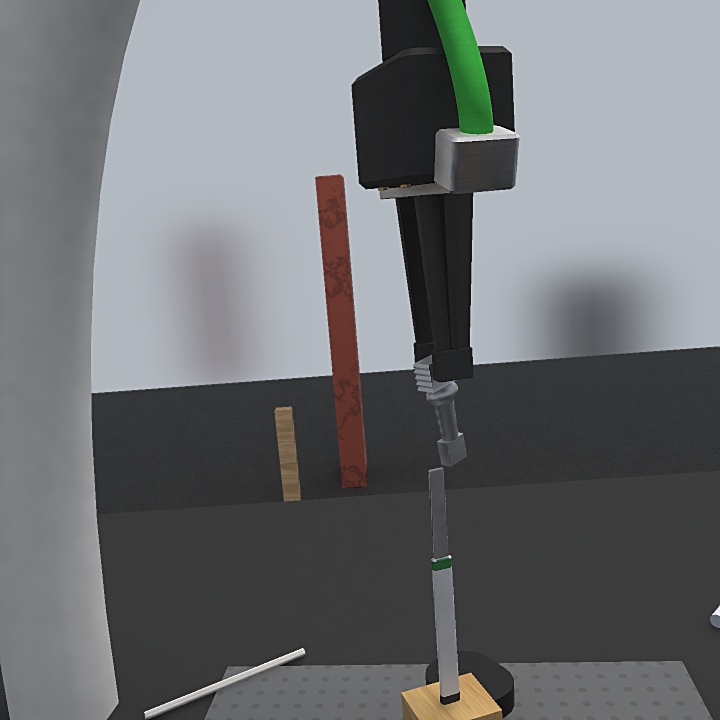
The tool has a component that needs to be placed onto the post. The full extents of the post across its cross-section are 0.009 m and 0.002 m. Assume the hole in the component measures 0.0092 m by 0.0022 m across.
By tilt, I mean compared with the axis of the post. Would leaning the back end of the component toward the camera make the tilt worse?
Yes

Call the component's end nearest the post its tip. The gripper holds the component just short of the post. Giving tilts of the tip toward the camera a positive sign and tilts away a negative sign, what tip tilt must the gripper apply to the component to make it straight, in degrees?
+6°

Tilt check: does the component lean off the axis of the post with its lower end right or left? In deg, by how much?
Right, 6°

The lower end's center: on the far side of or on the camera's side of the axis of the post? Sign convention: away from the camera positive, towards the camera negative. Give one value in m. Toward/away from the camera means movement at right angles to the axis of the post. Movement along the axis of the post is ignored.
0.0051

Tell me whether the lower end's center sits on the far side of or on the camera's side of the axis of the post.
Far side

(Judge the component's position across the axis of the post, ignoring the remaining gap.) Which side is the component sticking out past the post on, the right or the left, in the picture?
right

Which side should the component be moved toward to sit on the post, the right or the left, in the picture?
left

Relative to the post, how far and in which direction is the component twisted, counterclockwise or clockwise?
It's twisted 24° counterclockwise.

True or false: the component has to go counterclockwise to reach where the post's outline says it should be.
False.

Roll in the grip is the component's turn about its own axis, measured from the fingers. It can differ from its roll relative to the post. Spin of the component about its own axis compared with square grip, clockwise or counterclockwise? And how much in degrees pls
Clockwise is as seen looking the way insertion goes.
Counterclockwise, 25°
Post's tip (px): (435, 469)
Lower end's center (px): (454, 460)
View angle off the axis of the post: 70°
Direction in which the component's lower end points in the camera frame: [0.20, 0.94, 0.28]
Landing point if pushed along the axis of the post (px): (454, 465)
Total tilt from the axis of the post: 9°
